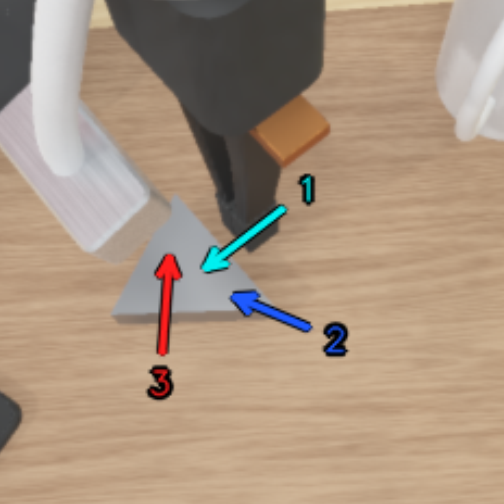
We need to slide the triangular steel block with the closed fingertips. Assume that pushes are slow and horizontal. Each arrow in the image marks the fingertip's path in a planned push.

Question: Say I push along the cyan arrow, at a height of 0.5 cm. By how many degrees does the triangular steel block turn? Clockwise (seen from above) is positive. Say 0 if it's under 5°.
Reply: 0
